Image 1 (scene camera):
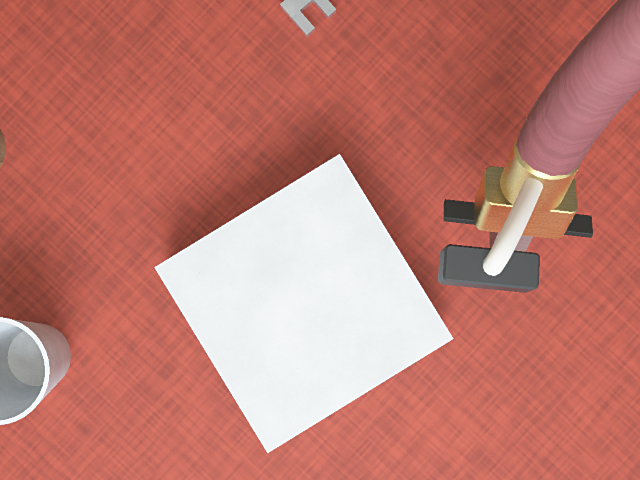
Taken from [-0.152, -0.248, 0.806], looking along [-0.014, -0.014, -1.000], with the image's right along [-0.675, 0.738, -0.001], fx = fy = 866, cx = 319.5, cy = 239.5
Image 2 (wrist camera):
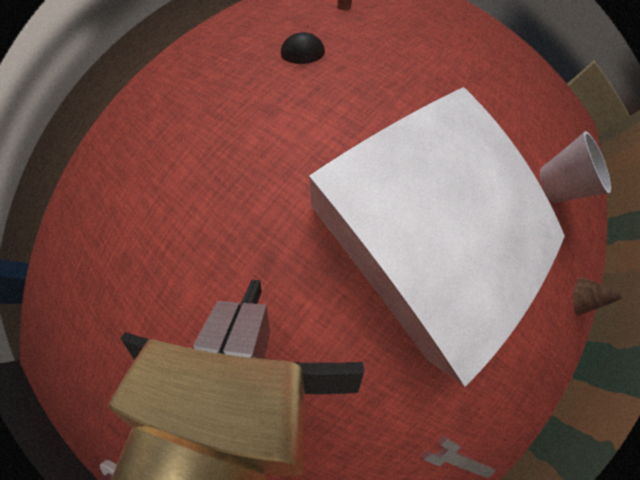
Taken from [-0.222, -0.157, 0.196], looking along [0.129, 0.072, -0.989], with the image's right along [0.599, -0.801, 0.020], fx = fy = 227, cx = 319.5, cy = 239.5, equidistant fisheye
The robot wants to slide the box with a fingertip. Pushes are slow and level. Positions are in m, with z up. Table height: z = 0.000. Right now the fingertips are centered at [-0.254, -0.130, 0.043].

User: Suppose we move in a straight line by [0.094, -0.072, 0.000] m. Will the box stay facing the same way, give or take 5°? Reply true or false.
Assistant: true
